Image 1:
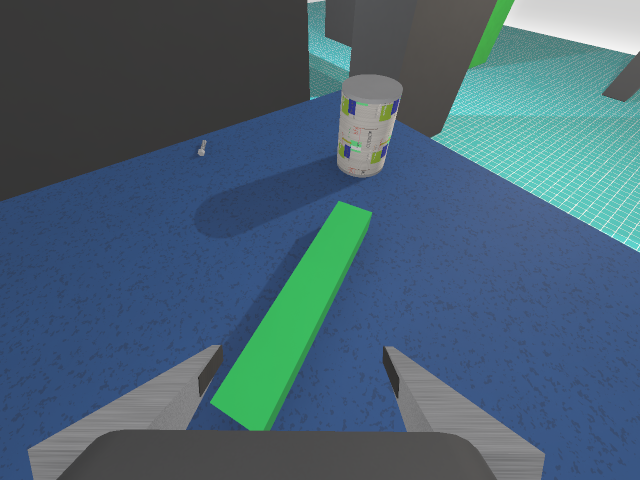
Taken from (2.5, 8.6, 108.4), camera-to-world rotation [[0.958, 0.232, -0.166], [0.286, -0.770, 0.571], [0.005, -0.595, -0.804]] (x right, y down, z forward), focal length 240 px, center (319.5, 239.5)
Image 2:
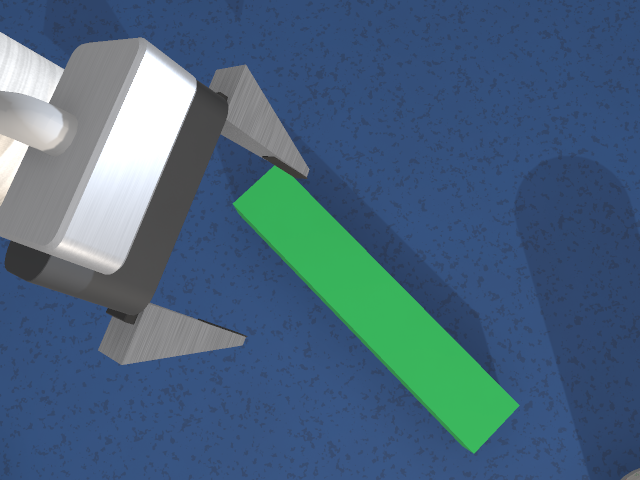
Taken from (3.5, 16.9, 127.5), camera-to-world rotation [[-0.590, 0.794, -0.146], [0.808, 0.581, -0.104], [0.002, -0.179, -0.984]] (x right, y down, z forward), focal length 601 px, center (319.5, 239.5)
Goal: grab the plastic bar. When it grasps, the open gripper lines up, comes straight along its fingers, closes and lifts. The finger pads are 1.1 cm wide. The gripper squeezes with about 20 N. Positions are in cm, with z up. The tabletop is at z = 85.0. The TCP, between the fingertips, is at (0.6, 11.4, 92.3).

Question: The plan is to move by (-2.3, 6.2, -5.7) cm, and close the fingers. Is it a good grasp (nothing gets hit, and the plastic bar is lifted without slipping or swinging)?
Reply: Yes
